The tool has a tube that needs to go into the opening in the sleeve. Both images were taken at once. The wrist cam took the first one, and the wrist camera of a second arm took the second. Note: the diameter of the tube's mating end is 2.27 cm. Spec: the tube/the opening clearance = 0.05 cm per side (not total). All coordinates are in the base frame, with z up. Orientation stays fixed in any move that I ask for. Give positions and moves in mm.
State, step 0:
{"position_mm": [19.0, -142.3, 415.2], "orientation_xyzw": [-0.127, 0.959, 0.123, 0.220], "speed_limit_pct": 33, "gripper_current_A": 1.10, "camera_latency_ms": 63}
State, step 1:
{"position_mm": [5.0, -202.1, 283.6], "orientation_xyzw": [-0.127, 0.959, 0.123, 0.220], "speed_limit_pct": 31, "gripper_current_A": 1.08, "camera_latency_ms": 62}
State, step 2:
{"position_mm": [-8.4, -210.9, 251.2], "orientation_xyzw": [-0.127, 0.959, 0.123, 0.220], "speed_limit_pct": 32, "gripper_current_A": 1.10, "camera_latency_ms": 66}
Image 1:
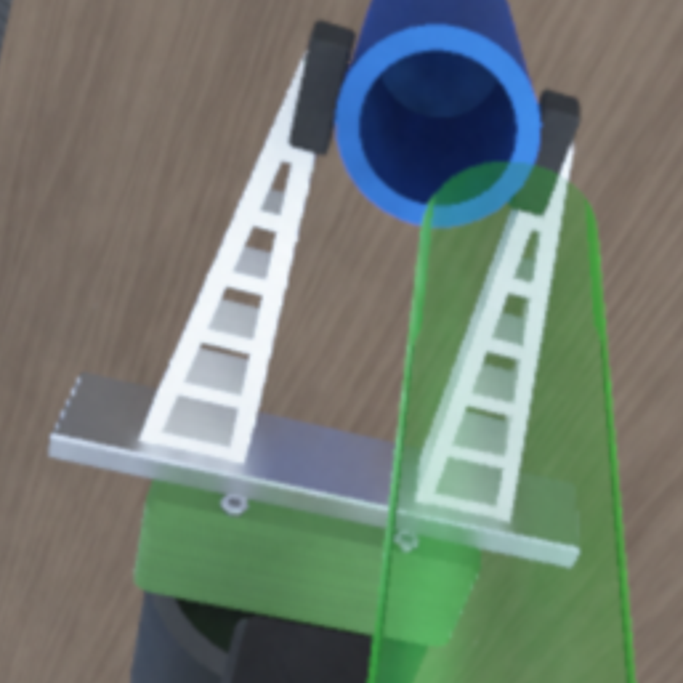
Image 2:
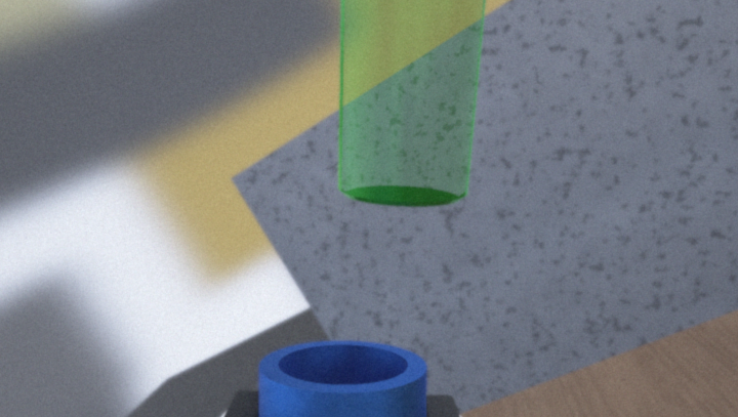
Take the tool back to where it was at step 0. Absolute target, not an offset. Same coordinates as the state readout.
[19.0, -142.3, 415.2]

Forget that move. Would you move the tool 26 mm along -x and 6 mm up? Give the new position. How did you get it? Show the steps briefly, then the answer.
Now at [-8.4, -210.9, 251.2]
Move by [-26.0, 0.0, 6.0]
x: -8.4 - 26.0 = -34.4
y: -210.9 + 0.0 = -210.9
z: 251.2 + 6.0 = 257.2
=> [-34.4, -210.9, 257.2]
